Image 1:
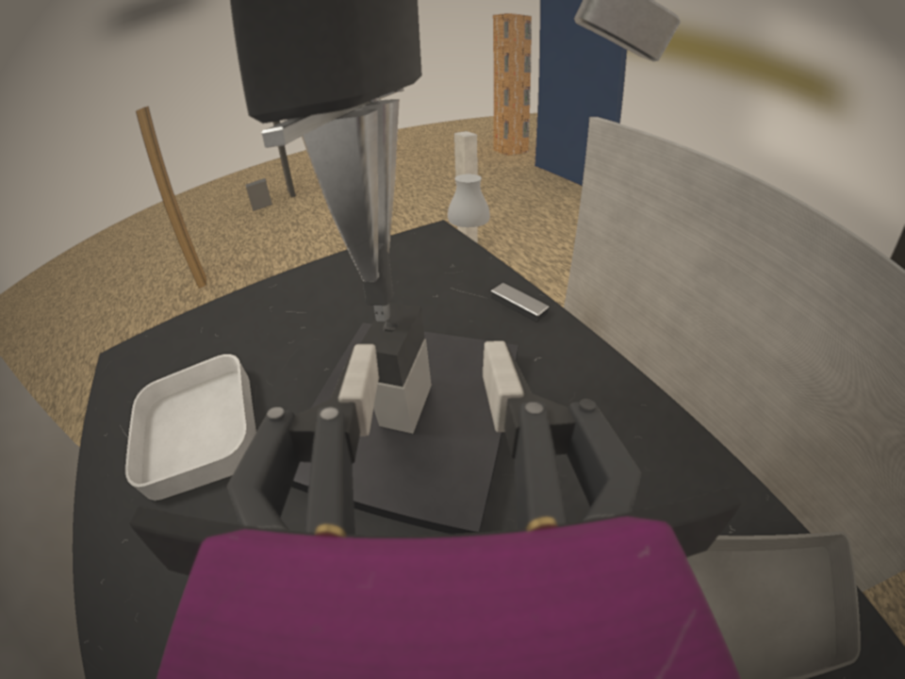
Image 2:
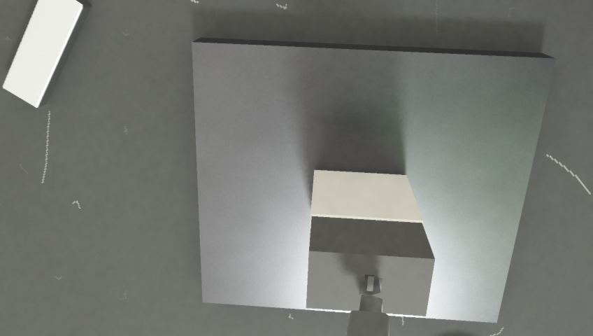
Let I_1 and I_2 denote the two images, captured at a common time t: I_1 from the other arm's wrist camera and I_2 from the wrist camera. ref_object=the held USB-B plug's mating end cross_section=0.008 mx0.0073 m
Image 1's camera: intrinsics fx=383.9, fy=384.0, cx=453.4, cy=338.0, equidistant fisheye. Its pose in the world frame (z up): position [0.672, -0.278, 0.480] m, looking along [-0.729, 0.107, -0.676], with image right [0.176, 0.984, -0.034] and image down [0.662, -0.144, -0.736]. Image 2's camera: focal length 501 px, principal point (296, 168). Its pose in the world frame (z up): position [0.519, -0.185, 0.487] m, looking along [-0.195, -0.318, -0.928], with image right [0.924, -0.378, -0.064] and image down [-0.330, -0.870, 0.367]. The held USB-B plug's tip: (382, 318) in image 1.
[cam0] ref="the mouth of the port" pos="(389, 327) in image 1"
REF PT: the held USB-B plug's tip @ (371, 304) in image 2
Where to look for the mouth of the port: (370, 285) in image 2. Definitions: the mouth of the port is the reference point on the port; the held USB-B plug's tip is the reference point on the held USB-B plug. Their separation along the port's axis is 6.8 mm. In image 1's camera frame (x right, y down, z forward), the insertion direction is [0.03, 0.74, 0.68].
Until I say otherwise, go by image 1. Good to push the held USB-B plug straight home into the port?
Not yet. Swing the held USB-B plug's rear end 2.3 degrees to the left and 8.1 degrees nearer to the camera, pivoting on its tip. Twist it 5.2 degrees clockwise, as seen from its rear end. Shift the held USB-B plug 0.003 m to the right and 0.001 m nearer to the camera. Then guide it straight in.
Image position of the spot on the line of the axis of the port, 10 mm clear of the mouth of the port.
(387, 314)
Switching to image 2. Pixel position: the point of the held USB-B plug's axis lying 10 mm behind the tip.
(369, 323)
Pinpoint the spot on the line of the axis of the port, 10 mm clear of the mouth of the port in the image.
(372, 301)
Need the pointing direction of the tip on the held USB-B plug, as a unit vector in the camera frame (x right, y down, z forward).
[0.21, -0.39, 0.90]
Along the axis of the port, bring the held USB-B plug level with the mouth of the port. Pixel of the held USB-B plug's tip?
(370, 292)
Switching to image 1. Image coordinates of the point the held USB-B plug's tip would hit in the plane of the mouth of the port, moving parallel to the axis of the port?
(384, 326)
